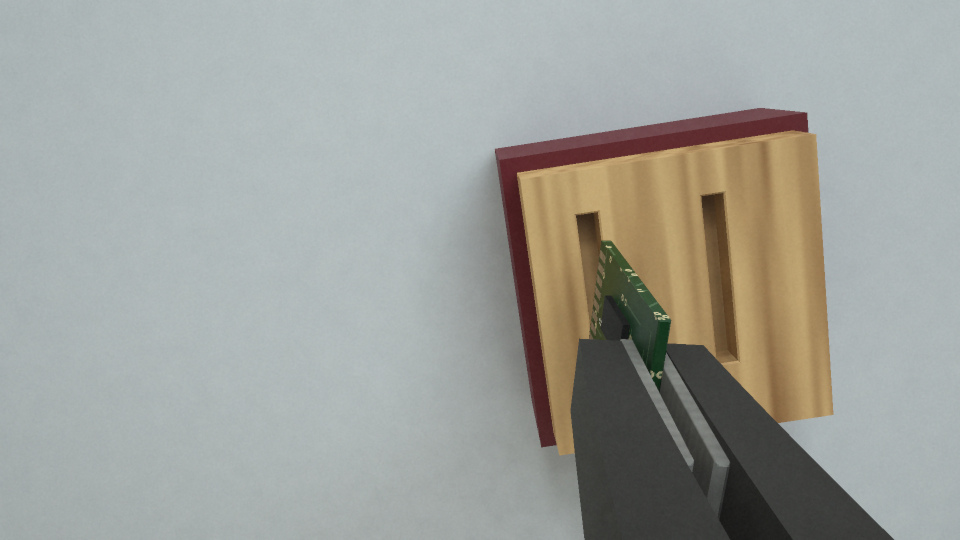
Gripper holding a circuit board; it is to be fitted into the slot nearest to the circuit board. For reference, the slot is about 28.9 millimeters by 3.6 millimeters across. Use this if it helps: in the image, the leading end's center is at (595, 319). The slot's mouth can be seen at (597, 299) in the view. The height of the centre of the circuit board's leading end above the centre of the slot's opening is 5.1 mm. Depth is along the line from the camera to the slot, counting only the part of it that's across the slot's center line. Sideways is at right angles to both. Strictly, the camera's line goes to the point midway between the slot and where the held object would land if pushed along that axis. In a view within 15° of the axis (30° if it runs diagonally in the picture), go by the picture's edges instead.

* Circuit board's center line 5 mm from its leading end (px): (602, 332)
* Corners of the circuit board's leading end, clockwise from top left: (601, 239), (611, 240), (590, 394), (581, 394)
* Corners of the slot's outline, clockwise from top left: (576, 215), (598, 212), (618, 379), (597, 382)
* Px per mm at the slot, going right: 6.1
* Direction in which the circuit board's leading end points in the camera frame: [-0.08, -0.34, 0.94]
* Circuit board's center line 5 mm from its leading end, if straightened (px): (600, 328)
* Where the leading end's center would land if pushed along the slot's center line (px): (591, 311)
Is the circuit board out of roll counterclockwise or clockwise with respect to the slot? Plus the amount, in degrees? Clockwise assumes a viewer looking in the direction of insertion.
Clockwise, 13°
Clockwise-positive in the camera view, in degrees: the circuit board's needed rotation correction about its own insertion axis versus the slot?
-13°
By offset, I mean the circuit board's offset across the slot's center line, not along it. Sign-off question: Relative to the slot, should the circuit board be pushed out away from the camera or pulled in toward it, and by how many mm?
In toward the camera, 1 mm
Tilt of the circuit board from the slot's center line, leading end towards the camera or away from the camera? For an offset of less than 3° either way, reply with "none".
Towards
